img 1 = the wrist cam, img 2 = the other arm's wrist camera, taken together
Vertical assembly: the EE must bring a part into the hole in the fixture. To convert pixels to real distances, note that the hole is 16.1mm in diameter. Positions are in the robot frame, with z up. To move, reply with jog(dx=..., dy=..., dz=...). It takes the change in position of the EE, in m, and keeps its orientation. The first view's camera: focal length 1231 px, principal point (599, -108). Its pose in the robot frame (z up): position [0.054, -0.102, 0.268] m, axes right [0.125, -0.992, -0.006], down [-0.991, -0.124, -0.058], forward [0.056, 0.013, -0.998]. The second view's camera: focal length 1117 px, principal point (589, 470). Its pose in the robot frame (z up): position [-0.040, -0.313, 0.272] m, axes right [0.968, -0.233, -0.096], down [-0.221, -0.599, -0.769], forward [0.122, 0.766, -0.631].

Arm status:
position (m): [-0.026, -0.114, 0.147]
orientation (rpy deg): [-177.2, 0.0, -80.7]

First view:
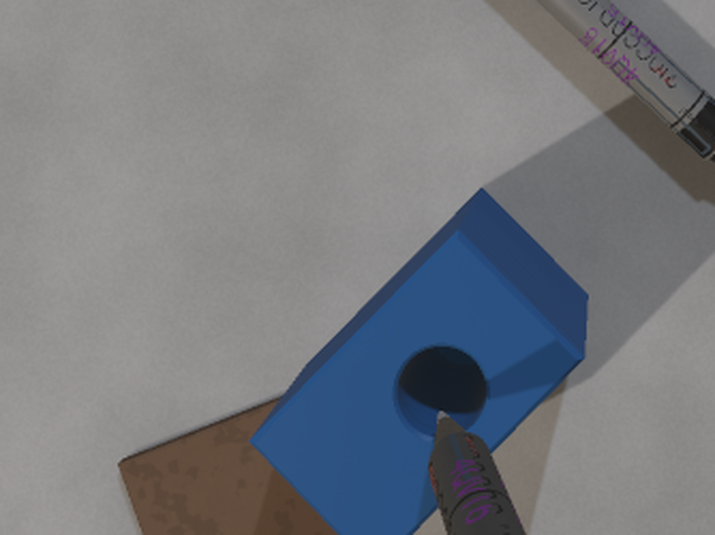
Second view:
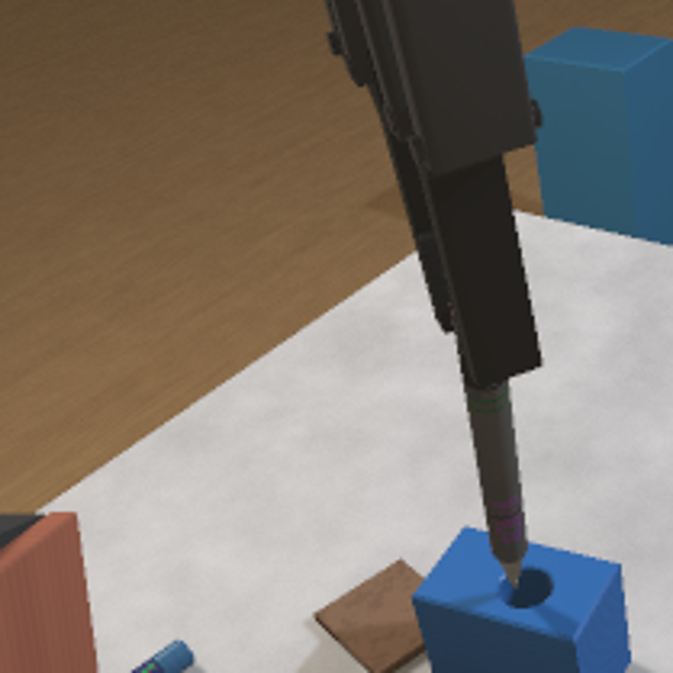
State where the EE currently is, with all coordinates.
[-0.026, -0.114, 0.147]
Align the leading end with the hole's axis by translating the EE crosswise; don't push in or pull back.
jog(dx=0.003, dy=0.001, dz=0.000)
